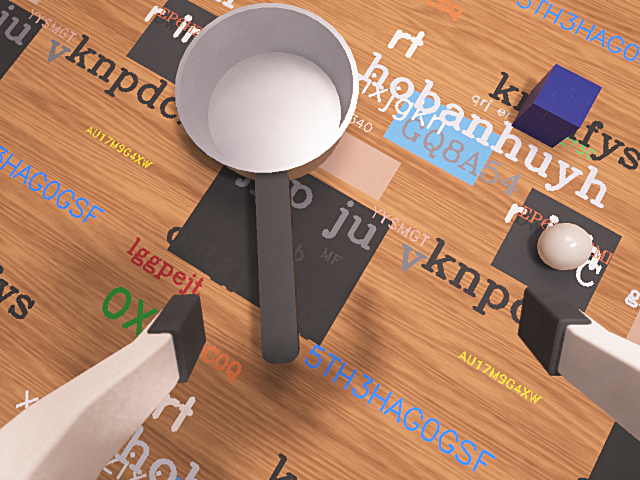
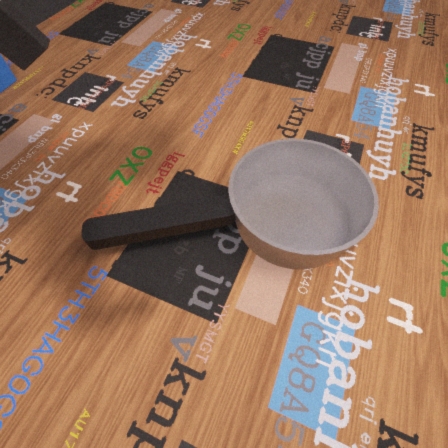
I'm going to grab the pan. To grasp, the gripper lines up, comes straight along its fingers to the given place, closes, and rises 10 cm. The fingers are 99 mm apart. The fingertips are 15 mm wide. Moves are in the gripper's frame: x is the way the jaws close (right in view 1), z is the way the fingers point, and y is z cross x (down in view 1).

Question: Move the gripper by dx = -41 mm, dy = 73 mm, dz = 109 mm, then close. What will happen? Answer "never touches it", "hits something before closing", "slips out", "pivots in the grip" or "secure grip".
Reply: pivots in the grip

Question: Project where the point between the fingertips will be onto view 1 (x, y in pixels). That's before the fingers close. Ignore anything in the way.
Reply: [280, 329]
